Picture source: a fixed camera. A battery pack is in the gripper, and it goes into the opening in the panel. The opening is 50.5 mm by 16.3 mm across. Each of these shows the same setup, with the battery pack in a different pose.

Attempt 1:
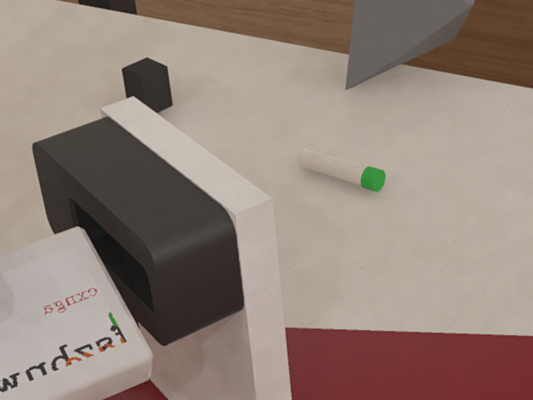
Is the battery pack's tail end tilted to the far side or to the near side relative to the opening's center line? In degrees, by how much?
3 degrees to the far side
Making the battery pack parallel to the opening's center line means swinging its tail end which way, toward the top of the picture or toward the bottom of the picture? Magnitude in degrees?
2 degrees down
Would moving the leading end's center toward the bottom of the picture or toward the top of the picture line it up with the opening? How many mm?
12.5 mm up
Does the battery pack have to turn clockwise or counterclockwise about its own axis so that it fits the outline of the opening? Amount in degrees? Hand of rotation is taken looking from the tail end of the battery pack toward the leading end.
24 degrees counterclockwise
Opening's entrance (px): [109, 256]
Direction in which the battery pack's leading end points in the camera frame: [0.86, -0.32, 0.38]

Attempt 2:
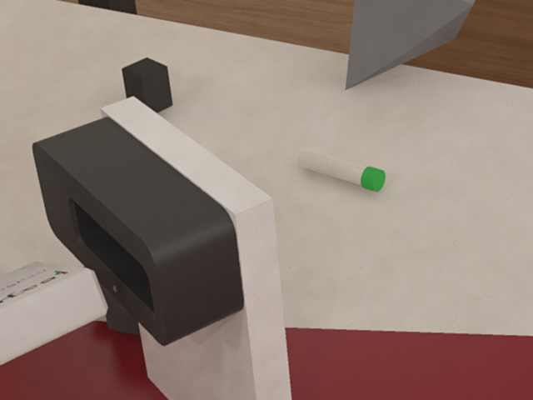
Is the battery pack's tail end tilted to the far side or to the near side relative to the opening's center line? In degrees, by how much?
2 degrees to the near side
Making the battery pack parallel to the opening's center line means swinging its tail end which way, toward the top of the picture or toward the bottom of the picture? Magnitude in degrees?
2 degrees up
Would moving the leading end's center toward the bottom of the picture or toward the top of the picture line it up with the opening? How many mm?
3.6 mm up
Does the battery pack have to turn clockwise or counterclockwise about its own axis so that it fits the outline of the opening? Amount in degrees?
25 degrees clockwise
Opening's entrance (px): [109, 256]
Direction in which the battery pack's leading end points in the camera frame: [0.81, -0.37, 0.46]

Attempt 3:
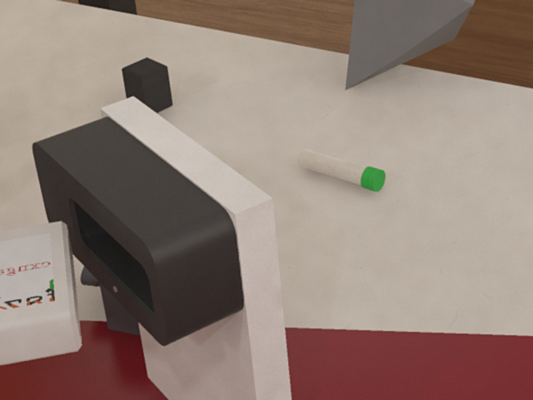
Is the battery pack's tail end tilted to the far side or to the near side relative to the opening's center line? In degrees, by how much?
18 degrees to the far side
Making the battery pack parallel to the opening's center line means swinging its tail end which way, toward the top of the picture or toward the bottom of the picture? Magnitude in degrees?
13 degrees down
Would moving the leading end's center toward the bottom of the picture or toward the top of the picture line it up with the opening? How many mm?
3.0 mm up
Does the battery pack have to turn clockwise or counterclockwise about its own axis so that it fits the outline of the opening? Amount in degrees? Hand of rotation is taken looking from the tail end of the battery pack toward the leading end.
1 degree counterclockwise
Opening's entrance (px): [109, 256]
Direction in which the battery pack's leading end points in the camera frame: [0.98, -0.17, 0.13]

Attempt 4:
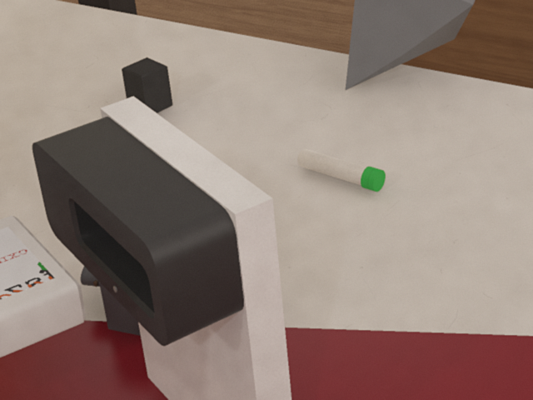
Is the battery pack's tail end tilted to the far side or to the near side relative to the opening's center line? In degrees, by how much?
1 degree to the near side
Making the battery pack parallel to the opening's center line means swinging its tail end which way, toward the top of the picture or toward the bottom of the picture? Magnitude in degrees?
1 degree down
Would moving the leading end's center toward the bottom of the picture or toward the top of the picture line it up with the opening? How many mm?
4.3 mm down
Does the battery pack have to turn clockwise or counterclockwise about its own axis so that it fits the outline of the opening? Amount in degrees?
0 degrees
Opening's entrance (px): [109, 256]
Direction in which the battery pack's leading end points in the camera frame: [0.83, -0.33, 0.45]

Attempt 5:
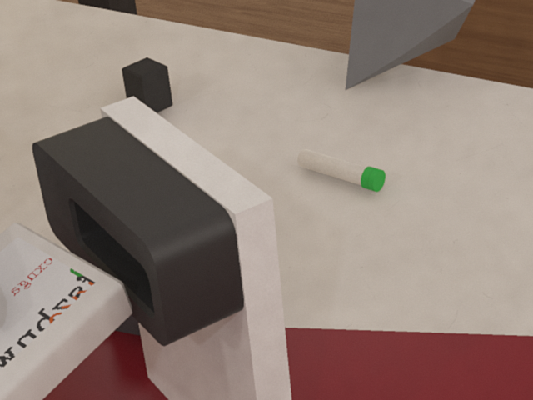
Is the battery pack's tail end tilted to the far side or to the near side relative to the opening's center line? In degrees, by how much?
5 degrees to the near side
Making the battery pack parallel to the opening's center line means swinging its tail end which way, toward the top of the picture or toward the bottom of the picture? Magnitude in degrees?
18 degrees up
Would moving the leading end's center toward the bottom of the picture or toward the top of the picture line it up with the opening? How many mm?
1.8 mm down
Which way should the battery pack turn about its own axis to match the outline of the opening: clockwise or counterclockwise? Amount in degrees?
6 degrees counterclockwise
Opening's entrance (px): [109, 256]
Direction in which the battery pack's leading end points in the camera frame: [0.63, -0.61, 0.48]

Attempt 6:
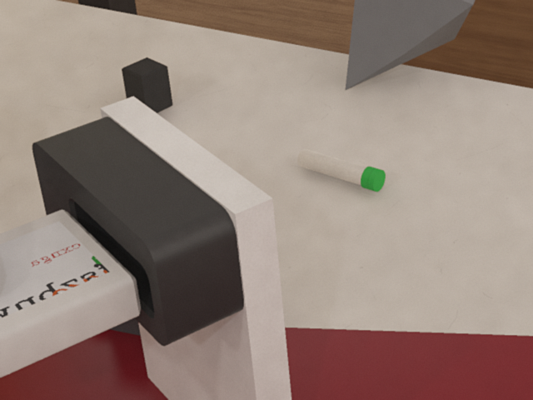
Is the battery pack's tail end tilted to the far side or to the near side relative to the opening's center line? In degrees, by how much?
0 degrees
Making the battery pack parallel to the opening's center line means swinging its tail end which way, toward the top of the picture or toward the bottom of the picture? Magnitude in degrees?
0 degrees
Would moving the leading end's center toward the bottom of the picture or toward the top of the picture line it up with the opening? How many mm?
0.0 mm
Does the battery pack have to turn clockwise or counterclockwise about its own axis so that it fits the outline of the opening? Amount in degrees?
0 degrees
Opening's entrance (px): [109, 256]
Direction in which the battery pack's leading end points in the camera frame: [0.83, -0.35, 0.43]

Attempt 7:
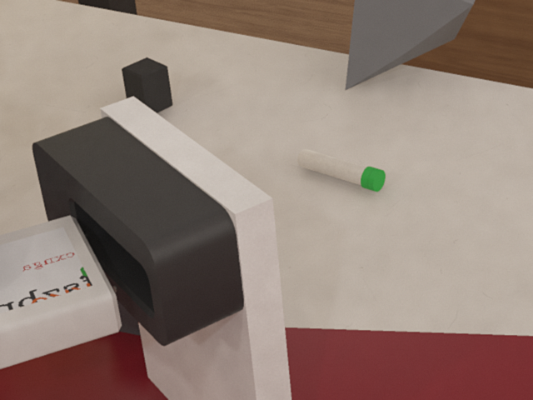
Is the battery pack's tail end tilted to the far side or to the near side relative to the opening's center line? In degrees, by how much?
9 degrees to the far side
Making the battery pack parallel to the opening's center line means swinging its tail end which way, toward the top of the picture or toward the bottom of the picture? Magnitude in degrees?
6 degrees down
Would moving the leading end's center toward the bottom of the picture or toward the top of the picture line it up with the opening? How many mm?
2.4 mm up
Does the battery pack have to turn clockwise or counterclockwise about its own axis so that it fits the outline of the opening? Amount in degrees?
0 degrees
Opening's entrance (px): [109, 256]
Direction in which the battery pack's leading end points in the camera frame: [0.92, -0.27, 0.29]

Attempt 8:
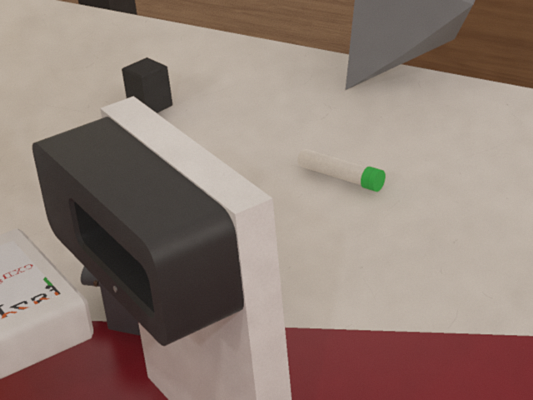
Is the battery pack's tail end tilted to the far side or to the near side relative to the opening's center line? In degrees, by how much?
0 degrees
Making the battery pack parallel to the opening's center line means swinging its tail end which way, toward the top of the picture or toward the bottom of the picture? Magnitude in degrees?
0 degrees
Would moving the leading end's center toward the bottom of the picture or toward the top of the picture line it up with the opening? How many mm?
0.3 mm up
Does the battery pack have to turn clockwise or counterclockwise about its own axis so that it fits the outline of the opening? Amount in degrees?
0 degrees
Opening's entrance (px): [109, 256]
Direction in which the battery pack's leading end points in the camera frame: [0.83, -0.35, 0.43]
